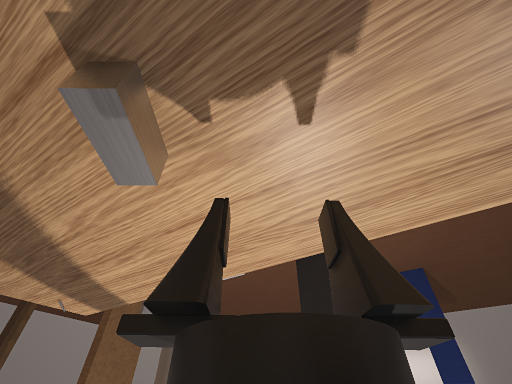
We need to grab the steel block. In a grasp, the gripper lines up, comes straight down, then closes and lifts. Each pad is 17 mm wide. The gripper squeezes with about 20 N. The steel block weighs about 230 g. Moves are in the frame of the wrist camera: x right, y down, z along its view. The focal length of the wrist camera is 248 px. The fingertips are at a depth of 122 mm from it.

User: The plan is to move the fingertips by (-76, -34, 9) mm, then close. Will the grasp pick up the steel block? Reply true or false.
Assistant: true

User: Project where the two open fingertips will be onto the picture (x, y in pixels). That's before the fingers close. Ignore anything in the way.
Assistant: (86, 142) and (172, 144)

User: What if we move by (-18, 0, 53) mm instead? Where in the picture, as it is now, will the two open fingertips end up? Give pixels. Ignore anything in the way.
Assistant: (211, 203) and (275, 204)

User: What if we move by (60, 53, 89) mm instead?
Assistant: (311, 264) and (364, 265)

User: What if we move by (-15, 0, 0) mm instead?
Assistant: (198, 208) and (290, 209)

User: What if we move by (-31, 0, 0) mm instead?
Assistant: (167, 208) and (259, 209)
